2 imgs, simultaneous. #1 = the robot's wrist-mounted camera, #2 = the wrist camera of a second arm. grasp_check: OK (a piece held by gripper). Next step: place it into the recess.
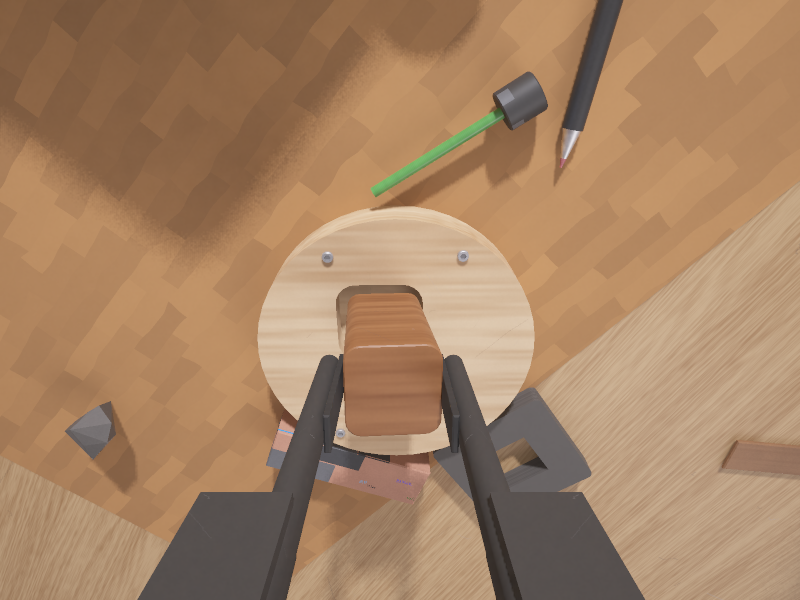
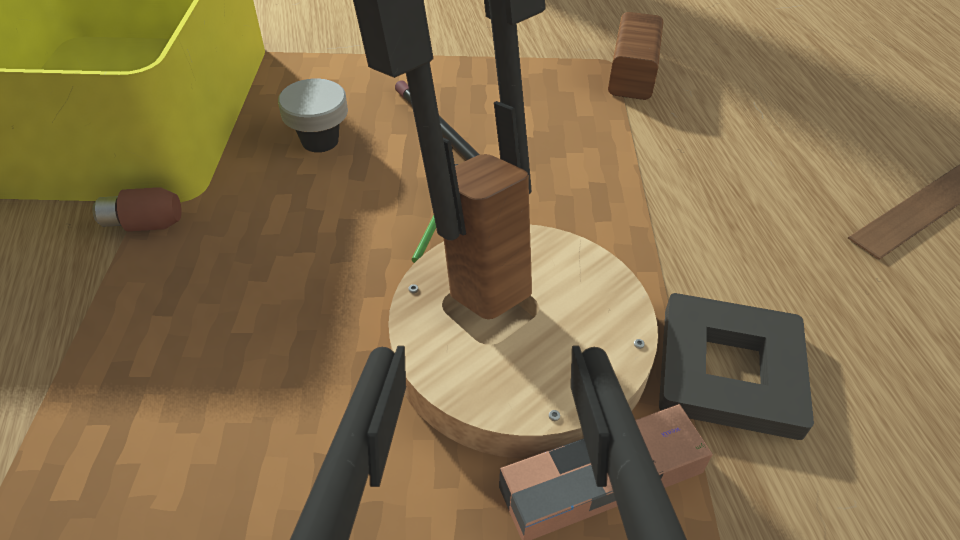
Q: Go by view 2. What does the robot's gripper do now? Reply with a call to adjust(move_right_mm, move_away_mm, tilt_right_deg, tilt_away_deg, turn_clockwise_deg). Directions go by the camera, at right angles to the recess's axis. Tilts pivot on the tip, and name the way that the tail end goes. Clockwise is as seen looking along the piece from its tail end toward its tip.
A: adjust(-0.1, -2.3, 5, -11, -1)
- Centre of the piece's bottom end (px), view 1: [383, 327]
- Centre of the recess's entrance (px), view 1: [379, 323]
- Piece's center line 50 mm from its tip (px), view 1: [391, 379]
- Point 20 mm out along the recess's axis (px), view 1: [378, 349]
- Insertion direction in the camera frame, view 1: [0.00, -0.46, 0.89]
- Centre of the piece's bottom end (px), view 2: [491, 293]
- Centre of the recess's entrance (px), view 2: [490, 305]
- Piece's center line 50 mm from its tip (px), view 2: [483, 194]
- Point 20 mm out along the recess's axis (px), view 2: [491, 275]
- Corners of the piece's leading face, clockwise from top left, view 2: [445, 293], [493, 266], [537, 292], [488, 323]
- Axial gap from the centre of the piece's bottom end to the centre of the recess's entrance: 6 mm
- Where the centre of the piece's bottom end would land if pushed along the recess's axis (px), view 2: [490, 301]
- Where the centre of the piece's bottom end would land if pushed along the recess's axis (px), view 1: [383, 320]

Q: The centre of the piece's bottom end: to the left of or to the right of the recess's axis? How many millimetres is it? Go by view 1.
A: Right, 2 mm

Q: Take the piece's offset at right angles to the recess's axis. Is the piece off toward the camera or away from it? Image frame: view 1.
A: toward

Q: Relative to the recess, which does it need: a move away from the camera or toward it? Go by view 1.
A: away
